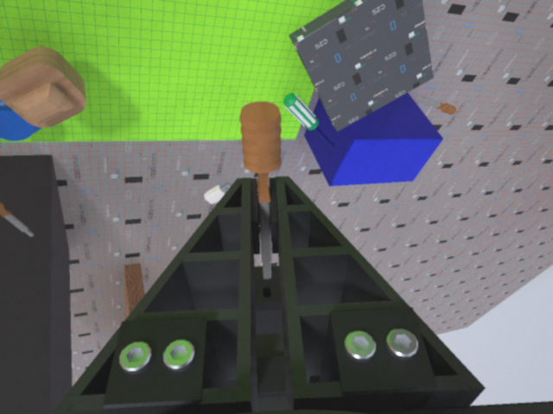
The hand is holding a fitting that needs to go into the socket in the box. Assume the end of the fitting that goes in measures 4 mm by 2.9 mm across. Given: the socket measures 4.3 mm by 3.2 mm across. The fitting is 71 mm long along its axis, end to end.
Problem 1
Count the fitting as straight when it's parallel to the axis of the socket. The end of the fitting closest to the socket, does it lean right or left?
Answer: It leans right.
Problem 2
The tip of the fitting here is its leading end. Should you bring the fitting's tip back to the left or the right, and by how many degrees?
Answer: The left, 3.1°
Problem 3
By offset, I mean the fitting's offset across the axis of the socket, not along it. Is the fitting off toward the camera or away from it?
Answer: away
